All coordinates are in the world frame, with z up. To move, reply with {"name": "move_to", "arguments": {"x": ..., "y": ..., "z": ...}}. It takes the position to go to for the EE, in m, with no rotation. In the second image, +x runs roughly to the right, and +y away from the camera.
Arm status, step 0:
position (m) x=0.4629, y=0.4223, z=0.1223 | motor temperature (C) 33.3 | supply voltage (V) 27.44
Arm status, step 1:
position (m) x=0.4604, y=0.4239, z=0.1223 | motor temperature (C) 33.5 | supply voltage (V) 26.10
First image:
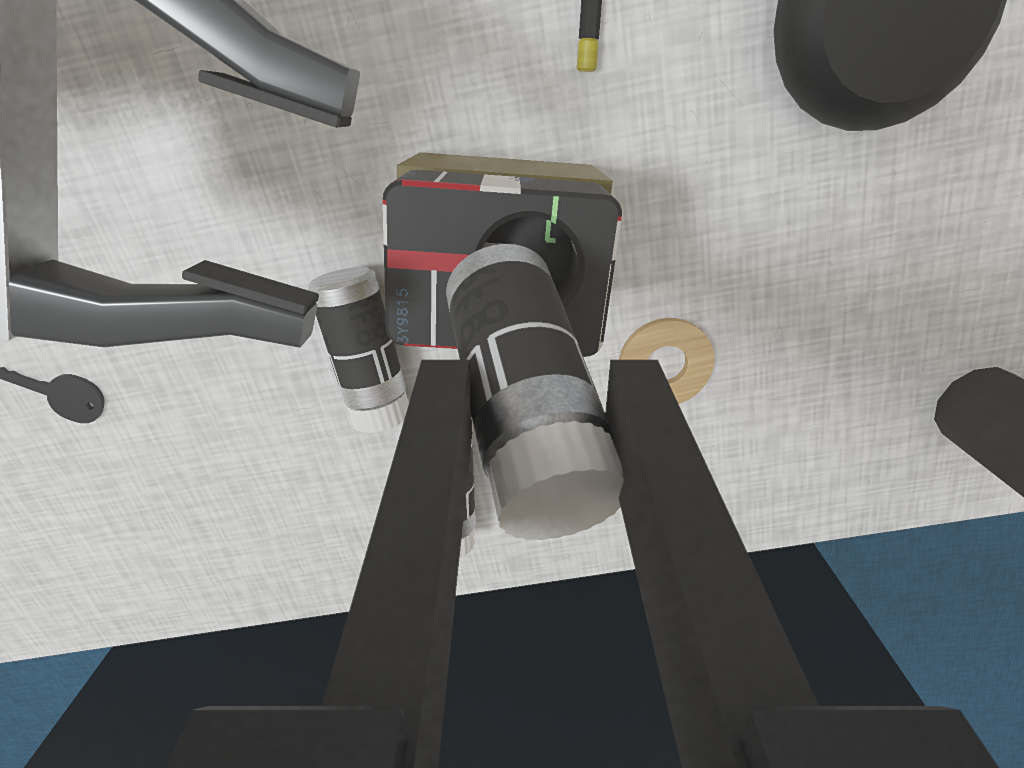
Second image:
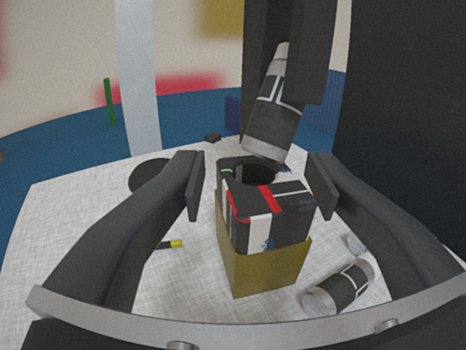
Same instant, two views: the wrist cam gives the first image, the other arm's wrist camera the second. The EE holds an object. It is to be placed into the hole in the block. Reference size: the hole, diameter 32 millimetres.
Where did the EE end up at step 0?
x=0.4629, y=0.4223, z=0.1223
